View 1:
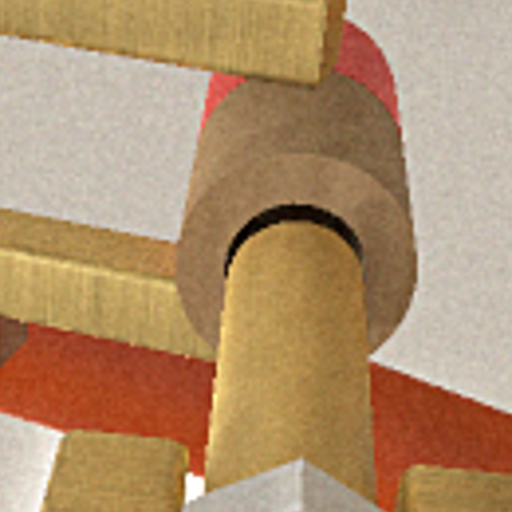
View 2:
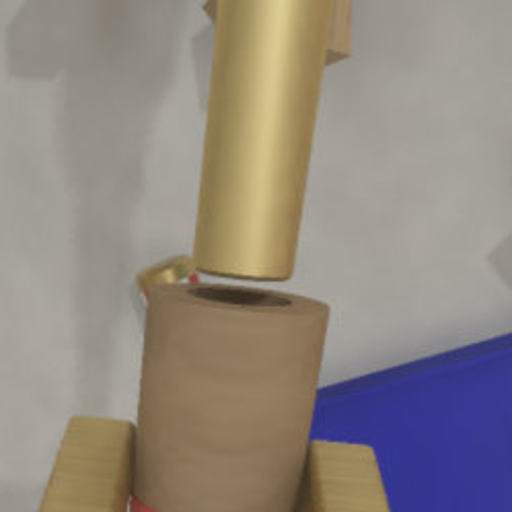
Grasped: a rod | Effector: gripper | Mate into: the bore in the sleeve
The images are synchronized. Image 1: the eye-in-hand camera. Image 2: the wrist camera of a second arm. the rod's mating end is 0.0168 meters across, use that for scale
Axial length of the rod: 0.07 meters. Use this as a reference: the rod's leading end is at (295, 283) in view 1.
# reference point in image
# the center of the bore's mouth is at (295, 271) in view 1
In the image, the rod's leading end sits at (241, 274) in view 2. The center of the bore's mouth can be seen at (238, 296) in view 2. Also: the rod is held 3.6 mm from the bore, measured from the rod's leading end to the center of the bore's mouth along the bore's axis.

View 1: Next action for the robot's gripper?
It's lined up and straight, so slide it straight in.
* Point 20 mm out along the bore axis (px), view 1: (293, 343)
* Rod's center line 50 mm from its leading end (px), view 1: (289, 497)
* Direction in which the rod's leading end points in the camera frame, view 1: [0.07, -0.57, 0.82]
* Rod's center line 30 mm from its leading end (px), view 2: (266, 71)
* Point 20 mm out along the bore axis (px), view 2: (255, 168)
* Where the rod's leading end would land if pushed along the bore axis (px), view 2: (238, 296)
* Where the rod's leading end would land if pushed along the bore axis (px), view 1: (295, 271)
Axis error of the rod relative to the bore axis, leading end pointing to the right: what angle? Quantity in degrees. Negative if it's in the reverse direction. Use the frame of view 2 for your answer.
0.2
